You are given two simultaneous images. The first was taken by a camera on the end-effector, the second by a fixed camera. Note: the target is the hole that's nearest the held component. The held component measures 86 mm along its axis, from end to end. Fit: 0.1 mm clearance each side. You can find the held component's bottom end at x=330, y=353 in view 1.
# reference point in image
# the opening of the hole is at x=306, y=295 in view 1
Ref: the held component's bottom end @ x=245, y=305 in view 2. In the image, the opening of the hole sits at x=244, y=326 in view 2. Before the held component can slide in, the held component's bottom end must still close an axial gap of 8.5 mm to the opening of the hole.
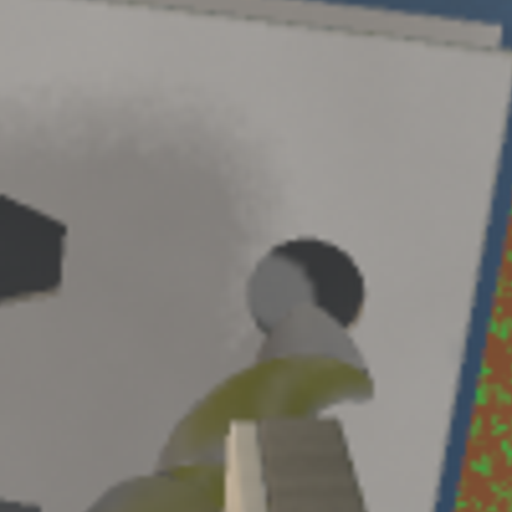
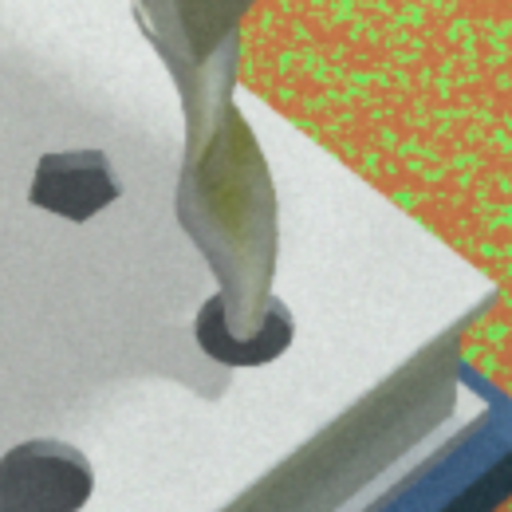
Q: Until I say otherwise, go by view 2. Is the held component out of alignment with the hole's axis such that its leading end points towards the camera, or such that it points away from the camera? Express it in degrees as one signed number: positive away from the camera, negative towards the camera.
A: -8

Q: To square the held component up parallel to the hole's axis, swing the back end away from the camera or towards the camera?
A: Towards

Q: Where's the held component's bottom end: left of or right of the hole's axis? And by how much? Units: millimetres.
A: 0.1 mm right

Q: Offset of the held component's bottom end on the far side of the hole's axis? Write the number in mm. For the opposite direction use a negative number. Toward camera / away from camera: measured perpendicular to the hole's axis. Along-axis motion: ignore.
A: -3.9

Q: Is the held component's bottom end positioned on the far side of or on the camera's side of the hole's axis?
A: Camera's side

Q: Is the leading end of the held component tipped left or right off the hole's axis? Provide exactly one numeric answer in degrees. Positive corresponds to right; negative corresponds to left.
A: 9

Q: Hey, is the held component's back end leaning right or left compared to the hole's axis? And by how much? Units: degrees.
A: 9° left
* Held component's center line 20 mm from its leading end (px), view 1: x=273, y=421
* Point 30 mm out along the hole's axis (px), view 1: x=292, y=396
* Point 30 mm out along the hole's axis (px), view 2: x=245, y=141
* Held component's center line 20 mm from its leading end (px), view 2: x=216, y=162
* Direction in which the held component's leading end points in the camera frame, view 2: [0.15, 0.82, 0.55]
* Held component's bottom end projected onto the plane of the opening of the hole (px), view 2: x=245, y=355
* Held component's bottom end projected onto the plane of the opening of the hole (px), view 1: x=332, y=327
